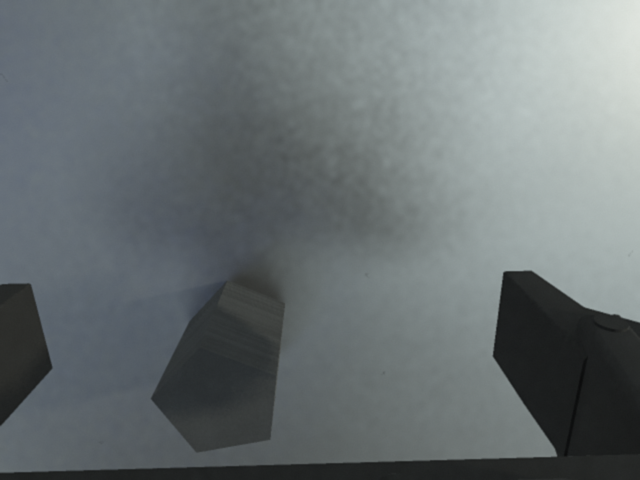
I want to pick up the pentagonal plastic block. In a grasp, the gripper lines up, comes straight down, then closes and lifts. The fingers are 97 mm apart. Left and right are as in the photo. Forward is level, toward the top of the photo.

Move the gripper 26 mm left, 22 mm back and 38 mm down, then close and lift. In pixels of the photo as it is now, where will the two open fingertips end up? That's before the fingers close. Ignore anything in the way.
(39, 327) and (355, 319)

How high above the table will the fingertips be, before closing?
14 mm

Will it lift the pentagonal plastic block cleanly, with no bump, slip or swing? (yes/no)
yes

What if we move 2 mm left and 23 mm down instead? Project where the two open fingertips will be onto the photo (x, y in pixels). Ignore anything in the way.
(84, 281) and (455, 271)

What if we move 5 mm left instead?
(19, 328) and (475, 316)

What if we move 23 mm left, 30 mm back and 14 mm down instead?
(7, 400) and (375, 390)

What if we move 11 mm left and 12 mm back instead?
(4, 374) and (442, 362)

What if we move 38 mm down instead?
(115, 259) and (447, 251)

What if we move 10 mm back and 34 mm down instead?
(114, 295) and (448, 287)
